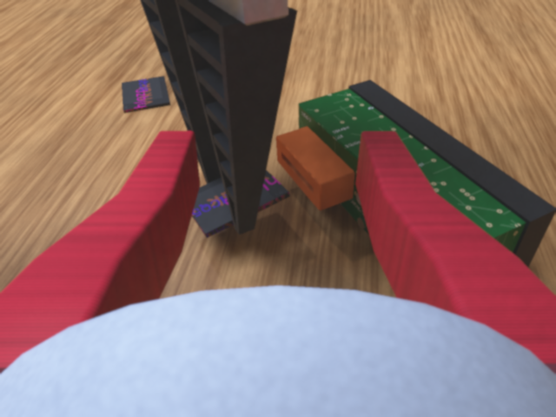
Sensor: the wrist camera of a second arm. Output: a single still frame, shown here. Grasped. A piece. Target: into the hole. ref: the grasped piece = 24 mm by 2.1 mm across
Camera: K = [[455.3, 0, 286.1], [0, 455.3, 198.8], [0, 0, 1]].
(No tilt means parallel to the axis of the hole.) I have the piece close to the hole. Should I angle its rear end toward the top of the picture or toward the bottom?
Top
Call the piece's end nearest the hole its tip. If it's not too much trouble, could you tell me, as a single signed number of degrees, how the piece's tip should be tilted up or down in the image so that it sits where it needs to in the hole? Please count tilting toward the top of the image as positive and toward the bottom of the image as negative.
-6.2°
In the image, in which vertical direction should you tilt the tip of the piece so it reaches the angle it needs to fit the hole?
Down
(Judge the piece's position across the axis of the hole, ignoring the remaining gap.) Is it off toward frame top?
Yes
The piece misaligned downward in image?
No
